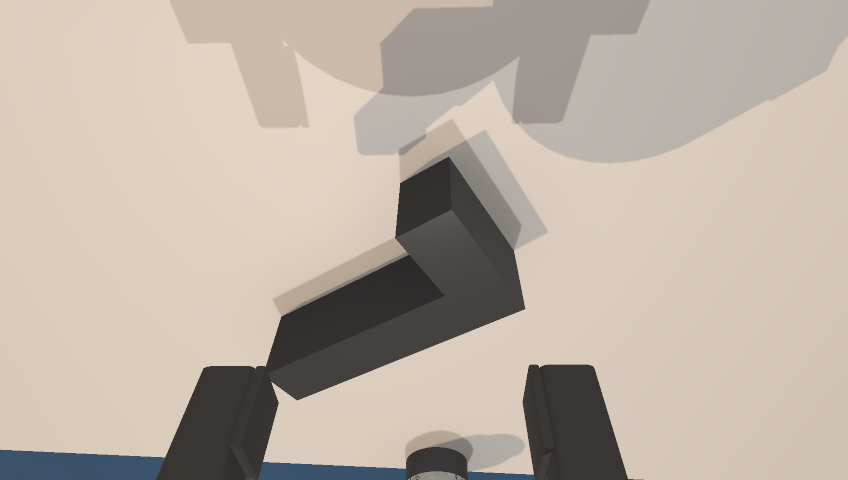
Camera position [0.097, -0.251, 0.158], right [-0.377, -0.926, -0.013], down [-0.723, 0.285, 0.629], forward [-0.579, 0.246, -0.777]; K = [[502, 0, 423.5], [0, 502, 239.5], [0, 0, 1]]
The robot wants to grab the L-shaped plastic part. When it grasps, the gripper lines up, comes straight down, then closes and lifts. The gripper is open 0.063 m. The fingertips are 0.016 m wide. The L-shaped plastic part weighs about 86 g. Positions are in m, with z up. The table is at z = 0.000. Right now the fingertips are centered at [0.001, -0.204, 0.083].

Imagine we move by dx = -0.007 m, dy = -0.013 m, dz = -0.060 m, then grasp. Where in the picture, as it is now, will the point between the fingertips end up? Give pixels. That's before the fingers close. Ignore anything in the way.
[448, 237]

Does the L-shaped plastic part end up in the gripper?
Yes

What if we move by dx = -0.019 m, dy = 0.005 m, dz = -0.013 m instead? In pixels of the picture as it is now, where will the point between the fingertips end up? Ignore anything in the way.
[412, 387]

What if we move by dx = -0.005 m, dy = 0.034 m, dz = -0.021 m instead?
[306, 359]

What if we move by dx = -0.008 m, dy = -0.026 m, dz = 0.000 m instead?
[508, 378]
